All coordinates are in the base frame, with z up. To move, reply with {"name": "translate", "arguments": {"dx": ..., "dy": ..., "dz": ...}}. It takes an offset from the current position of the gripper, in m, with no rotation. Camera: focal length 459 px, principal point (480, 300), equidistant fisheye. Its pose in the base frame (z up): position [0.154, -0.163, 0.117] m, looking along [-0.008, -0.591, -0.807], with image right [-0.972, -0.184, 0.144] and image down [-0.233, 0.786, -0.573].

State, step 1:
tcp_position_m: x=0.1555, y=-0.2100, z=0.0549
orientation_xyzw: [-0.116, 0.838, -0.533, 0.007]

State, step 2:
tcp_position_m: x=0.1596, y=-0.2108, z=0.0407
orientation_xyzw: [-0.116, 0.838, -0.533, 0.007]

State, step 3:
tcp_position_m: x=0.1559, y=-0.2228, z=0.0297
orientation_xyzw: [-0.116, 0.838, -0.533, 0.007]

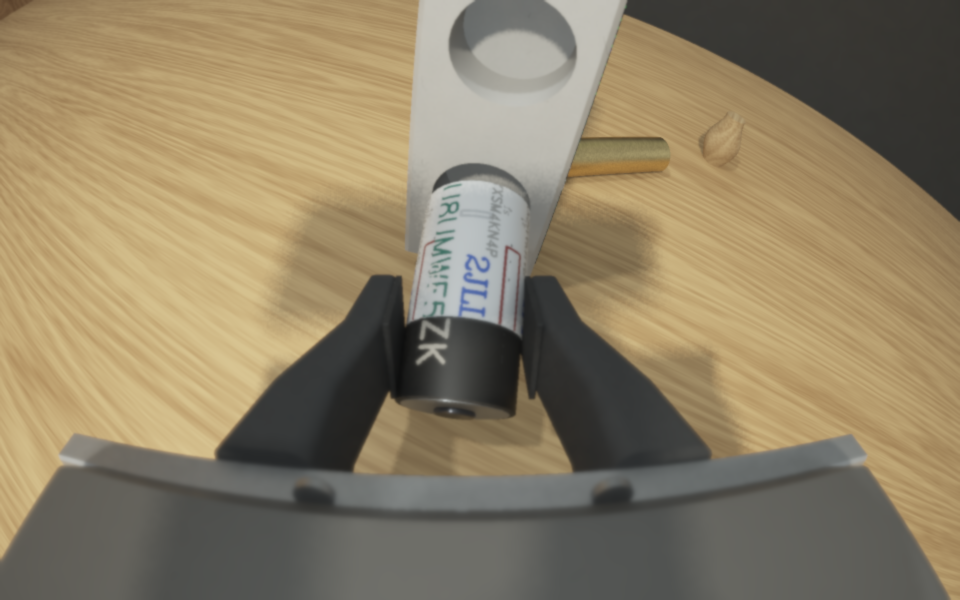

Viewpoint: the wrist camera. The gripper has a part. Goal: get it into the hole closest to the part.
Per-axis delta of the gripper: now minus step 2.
x=-0.0037, y=-0.0120, z=-0.0110
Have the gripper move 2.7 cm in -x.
{"name": "translate", "arguments": {"dx": -0.0270, "dy": 0.0000, "dz": 0.0000}}
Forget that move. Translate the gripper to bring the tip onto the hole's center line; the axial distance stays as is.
{"name": "translate", "arguments": {"dx": 0.0002, "dy": 0.0000, "dz": -0.0020}}
